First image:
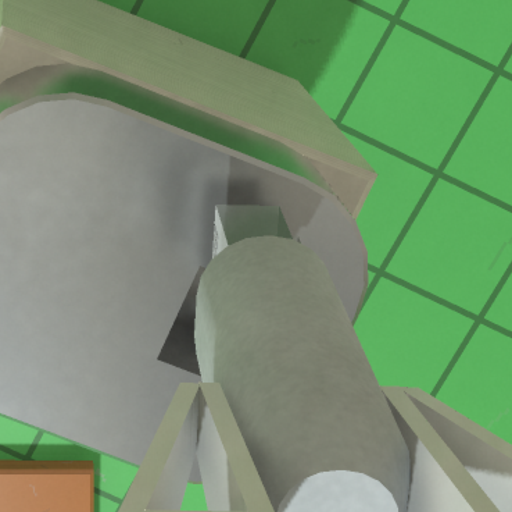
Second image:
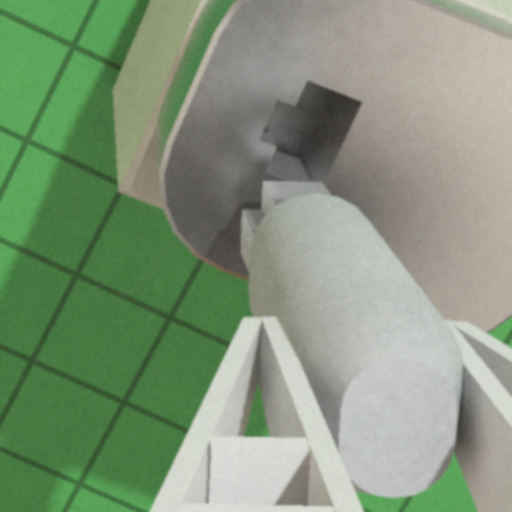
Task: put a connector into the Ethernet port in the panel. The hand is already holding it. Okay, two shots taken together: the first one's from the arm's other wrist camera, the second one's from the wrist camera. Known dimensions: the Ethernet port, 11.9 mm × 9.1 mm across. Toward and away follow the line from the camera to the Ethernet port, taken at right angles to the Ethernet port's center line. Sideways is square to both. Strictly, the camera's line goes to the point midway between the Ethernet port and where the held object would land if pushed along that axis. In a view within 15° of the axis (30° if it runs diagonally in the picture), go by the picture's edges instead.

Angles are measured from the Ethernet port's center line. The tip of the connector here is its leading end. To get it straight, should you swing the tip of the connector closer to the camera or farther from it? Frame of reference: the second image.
closer
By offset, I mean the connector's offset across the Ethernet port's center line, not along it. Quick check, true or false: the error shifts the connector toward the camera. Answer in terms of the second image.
False
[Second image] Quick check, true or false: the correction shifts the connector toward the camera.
True
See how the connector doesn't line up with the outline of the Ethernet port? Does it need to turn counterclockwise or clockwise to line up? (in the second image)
clockwise
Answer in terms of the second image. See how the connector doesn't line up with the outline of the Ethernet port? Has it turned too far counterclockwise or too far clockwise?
counterclockwise
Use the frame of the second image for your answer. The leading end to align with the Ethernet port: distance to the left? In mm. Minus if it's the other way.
-7
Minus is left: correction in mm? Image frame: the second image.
7 mm
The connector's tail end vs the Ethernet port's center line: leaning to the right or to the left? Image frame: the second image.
right
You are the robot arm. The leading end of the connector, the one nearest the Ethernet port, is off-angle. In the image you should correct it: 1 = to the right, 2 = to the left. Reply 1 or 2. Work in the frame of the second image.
1
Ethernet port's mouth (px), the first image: (206, 324)
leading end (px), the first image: (243, 256)
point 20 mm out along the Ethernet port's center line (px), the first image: (230, 397)
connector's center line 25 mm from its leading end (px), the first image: (277, 359)
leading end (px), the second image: (289, 230)
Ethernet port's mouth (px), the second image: (313, 137)
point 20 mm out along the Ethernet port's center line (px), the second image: (342, 191)
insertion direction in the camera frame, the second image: [0.03, -0.27, 0.96]
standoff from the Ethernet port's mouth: 5 mm
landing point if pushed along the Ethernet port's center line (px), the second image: (284, 216)
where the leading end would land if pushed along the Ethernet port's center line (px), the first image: (237, 241)
